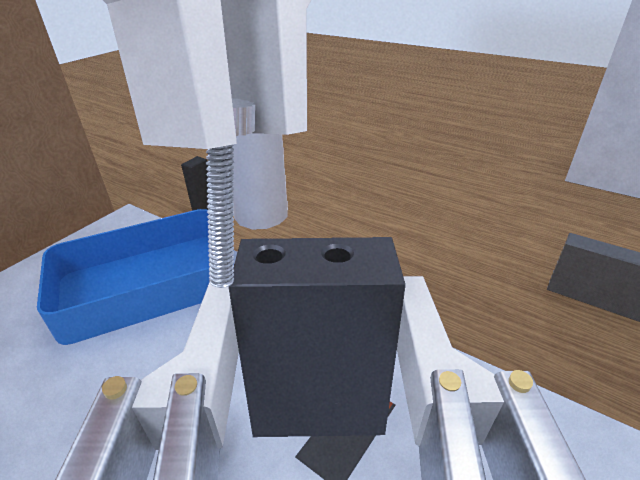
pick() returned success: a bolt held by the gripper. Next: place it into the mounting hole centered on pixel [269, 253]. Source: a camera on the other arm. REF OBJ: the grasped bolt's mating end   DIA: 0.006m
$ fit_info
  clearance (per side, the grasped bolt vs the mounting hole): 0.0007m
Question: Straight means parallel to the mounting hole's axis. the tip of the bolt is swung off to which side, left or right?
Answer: left
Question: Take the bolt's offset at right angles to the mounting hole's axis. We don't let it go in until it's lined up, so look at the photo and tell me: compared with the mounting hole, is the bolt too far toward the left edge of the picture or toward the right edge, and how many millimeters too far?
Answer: Toward the left edge, 13.1 mm
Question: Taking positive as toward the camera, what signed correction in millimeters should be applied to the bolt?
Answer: -12.6 mm
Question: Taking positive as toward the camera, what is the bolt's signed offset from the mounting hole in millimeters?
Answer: +12.6 mm
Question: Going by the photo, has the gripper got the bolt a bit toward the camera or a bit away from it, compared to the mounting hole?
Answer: A bit toward the camera, 12.6 mm.
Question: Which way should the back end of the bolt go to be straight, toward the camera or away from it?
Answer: Toward the camera, by 6°.
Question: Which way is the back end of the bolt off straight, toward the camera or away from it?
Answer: Away from the camera, by 6°.
